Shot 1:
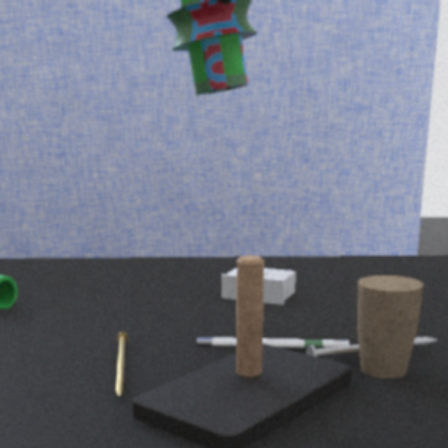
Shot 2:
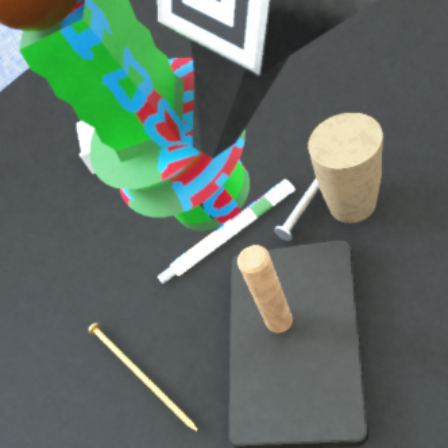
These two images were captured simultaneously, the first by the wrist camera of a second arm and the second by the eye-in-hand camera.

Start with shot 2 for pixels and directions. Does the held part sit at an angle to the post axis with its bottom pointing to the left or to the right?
right
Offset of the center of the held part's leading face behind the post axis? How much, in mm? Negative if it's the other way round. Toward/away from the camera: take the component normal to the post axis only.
-24.0
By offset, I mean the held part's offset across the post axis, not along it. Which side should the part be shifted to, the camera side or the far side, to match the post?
The far side, 24.0 mm.
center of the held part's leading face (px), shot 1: [222, 90]
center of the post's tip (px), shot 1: [250, 257]
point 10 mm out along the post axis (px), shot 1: [250, 233]
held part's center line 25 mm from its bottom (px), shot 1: [209, 11]
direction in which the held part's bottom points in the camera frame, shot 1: [0.18, 0.94, 0.28]
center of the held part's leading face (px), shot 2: [211, 194]
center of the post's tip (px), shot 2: [252, 257]
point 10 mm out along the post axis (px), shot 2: [245, 240]
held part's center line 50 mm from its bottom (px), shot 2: [73, 24]
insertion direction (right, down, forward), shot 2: [0.33, 0.42, 0.85]
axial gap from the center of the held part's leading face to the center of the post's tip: 63.4 mm
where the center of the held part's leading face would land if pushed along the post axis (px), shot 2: [267, 318]
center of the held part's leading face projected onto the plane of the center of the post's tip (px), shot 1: [222, 270]
